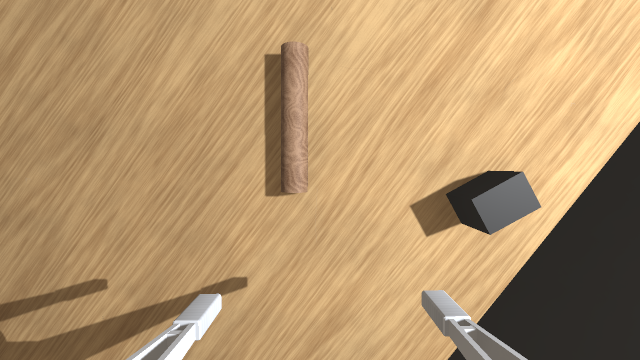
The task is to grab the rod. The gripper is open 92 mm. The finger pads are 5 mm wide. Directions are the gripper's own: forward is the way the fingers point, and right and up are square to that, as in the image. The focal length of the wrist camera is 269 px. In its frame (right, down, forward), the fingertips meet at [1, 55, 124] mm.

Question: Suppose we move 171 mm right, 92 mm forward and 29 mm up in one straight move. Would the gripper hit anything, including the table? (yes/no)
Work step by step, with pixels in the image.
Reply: Path of the gripper's tip: [321, 299] to [533, 204]
Height above the table: 120 mm to 28 mm
After 186 mm, a finger hits the plastic block at [474, 205].
Answer: yes

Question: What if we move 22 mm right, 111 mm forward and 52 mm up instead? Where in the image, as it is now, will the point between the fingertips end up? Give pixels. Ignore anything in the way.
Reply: [345, 177]

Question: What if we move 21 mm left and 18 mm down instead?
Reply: [277, 338]
